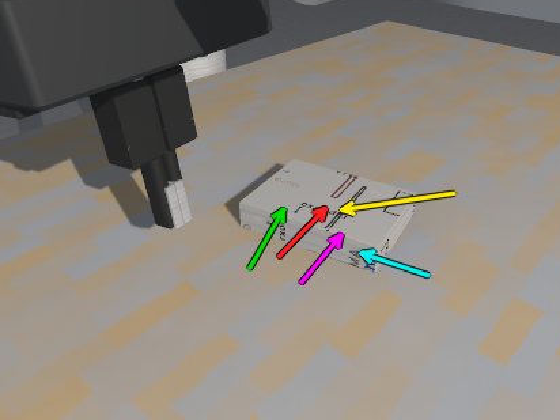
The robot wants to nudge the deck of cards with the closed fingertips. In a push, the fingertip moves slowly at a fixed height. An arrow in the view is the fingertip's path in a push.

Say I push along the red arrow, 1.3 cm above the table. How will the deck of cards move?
It slides along with almost no turn.
